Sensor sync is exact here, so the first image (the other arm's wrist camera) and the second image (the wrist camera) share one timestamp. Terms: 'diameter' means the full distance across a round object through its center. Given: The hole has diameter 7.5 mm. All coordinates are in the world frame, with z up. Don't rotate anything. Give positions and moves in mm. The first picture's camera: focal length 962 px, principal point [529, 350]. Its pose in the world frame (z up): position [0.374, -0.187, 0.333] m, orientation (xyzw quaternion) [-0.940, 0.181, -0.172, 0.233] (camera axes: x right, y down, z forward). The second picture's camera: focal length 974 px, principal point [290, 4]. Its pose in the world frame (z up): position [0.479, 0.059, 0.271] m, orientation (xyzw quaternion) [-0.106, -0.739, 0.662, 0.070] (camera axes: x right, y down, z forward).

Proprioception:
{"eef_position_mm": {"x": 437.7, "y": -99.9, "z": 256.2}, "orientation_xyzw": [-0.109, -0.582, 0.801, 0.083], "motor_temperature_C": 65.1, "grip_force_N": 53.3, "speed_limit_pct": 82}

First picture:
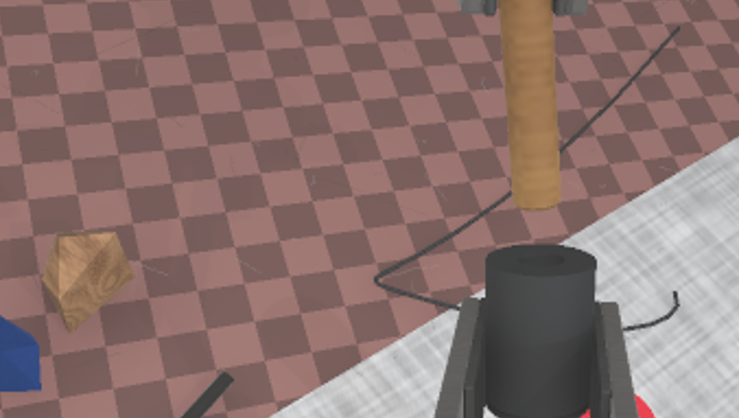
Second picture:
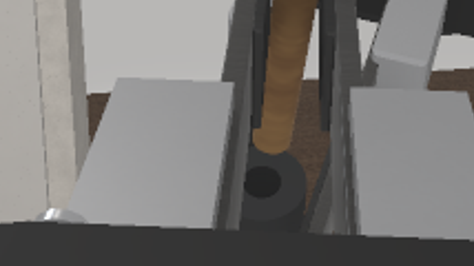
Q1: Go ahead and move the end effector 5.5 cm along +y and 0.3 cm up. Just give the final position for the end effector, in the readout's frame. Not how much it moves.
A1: {"x": 437.7, "y": -44.9, "z": 259.2}
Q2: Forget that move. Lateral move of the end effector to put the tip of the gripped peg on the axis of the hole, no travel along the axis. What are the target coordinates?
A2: {"x": 439.9, "y": -98.3, "z": 254.7}
